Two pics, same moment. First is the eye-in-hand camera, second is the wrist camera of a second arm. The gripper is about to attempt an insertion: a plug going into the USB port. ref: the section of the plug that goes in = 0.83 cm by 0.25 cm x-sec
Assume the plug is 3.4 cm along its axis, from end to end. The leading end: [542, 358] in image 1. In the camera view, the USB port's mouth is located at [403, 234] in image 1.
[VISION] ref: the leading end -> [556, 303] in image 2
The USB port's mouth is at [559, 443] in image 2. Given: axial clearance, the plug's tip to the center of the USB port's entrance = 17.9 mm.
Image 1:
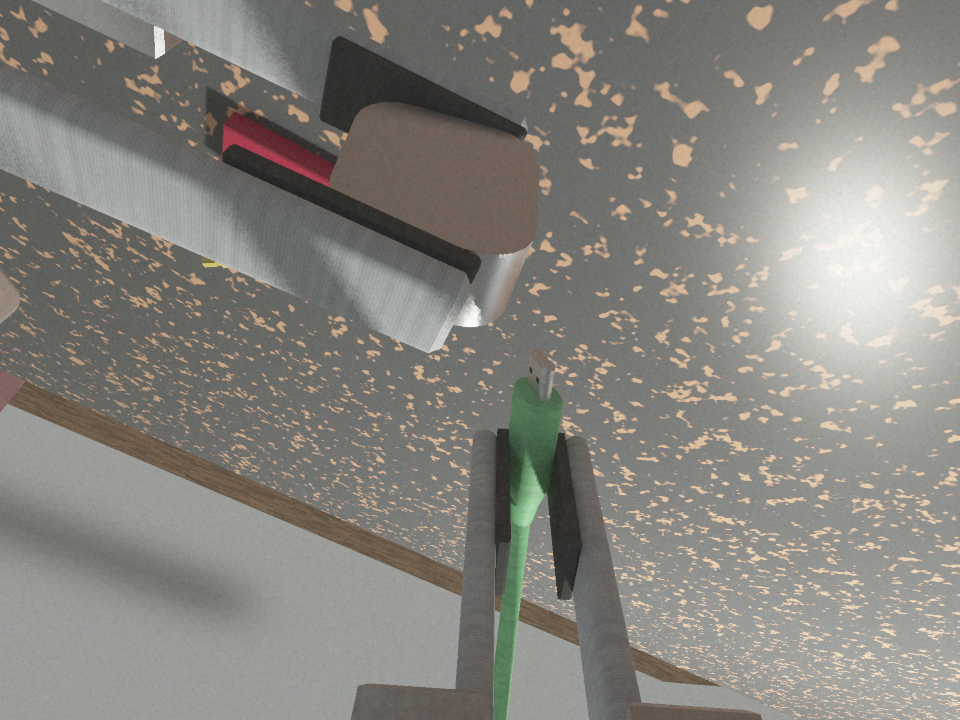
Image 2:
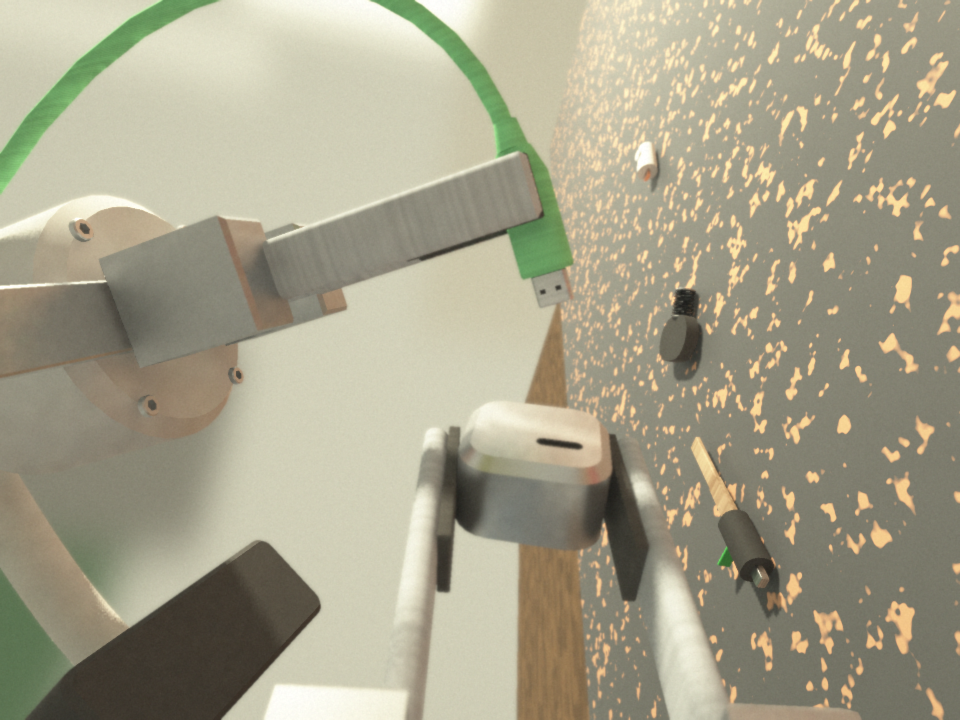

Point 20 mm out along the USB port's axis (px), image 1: [388, 315]
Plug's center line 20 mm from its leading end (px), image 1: [530, 445]
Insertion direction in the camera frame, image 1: [0.24, -0.58, -0.78]
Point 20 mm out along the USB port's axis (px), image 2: [573, 341]
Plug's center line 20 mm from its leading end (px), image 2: [531, 213]
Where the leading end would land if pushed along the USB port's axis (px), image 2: [547, 379]
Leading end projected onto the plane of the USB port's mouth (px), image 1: [578, 292]
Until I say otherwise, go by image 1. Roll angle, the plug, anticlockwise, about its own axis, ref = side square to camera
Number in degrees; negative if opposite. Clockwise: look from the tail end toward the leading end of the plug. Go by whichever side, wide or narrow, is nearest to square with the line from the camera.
-25
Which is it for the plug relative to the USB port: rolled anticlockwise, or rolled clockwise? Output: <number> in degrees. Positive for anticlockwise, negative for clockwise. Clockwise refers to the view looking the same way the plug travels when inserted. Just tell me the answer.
-18
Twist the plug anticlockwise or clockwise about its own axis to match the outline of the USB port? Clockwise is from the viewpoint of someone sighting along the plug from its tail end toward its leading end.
Anticlockwise
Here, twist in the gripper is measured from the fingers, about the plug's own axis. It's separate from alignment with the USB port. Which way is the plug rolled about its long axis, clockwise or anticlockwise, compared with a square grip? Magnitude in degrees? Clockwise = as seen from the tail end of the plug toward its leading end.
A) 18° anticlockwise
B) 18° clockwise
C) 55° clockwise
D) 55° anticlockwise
B
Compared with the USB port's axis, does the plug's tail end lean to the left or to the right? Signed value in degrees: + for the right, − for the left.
14
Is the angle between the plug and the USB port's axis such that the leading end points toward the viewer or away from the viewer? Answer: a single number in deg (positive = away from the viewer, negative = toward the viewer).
21
